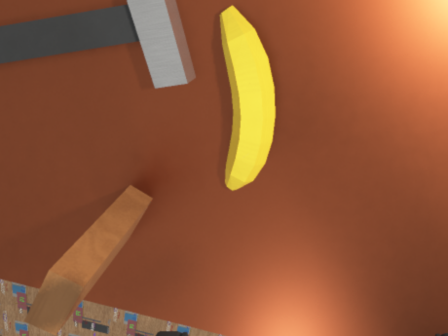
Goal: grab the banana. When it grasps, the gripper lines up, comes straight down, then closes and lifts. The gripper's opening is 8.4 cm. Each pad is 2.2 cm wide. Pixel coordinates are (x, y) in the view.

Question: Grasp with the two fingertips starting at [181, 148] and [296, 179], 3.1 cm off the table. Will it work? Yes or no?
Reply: No
